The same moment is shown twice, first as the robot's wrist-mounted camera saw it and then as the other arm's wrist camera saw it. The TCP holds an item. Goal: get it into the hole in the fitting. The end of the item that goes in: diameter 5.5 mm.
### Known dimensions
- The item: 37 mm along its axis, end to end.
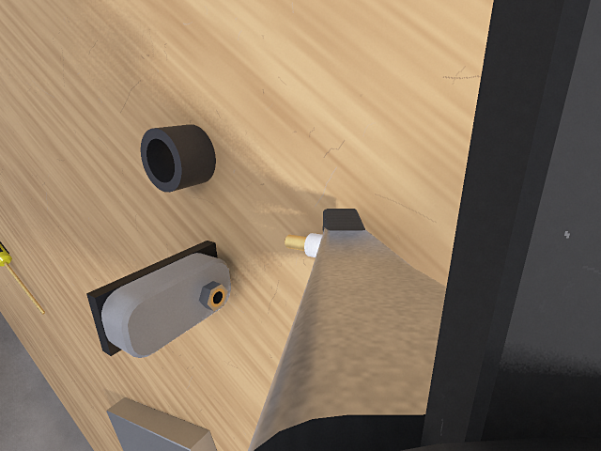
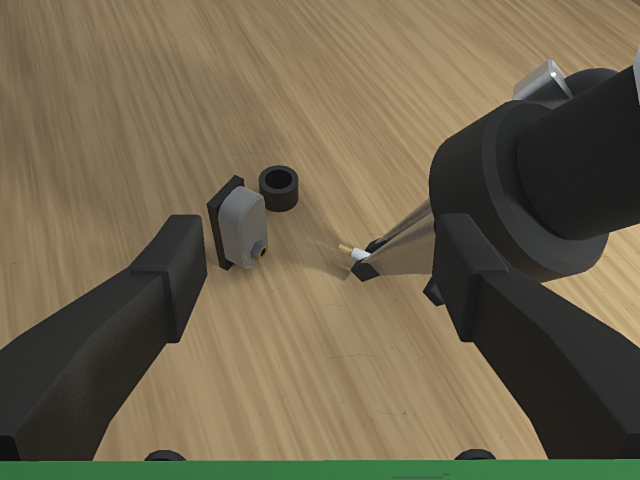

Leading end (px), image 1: (287,241)
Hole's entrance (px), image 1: (217,297)
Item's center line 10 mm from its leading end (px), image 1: (308,244)
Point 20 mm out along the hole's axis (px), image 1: (249,309)
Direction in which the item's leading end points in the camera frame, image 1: [-0.83, -0.11, 0.55]
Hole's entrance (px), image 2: (263,252)
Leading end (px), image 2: (338,247)
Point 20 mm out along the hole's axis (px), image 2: (289,265)
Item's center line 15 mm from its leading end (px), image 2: (358,255)
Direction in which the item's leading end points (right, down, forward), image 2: [-0.89, -0.37, 0.25]
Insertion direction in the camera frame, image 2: [-0.87, -0.41, 0.29]
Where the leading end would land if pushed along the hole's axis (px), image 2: (290,225)
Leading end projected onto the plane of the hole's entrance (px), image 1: (220,225)

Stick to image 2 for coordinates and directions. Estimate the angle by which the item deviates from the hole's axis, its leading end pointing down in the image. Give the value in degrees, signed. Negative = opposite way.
2.5

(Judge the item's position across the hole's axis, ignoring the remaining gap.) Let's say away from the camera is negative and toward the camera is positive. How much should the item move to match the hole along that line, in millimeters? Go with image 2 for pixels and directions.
+24.3 mm

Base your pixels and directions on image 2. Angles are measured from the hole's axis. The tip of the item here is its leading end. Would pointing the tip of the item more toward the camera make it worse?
Yes

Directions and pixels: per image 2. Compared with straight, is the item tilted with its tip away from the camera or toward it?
It's tilted with its tip toward the camera.

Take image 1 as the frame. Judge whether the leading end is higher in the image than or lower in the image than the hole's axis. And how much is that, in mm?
Higher, 31.8 mm

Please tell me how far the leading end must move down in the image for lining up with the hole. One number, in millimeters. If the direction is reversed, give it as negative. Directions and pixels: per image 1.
31.8
